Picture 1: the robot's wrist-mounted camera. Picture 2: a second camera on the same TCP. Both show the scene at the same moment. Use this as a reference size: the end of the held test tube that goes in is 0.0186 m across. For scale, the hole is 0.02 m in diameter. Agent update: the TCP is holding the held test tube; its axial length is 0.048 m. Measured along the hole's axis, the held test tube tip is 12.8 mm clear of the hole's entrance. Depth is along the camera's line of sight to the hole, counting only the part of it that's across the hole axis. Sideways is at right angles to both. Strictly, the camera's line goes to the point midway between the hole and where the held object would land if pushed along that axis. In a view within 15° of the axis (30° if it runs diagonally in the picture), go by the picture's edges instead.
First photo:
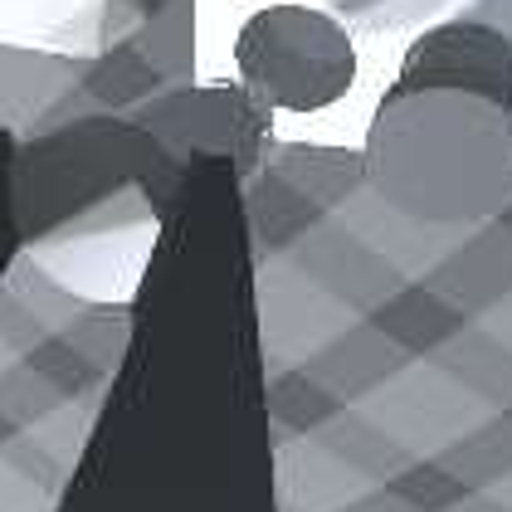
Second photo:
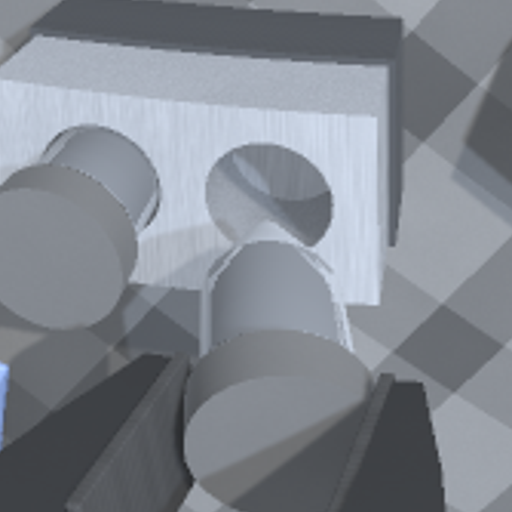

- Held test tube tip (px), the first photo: (262, 96)
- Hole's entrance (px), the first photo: (294, 59)
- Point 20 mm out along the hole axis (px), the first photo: (261, 112)
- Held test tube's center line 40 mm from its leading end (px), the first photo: (115, 199)
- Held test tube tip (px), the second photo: (266, 234)
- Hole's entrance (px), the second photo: (268, 201)
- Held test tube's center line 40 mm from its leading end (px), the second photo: (282, 409)
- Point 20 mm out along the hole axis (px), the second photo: (245, 262)
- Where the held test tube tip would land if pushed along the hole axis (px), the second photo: (279, 196)
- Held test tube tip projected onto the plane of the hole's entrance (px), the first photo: (283, 62)
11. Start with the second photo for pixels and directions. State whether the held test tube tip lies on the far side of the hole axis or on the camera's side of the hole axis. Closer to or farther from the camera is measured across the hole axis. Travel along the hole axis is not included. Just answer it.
Camera's side
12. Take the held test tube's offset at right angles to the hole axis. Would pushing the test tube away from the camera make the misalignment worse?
No
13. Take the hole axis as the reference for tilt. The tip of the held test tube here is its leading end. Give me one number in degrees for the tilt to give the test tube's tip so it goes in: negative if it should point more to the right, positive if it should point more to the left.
-11.7°
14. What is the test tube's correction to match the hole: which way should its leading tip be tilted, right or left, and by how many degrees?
Right, 11.7 degrees
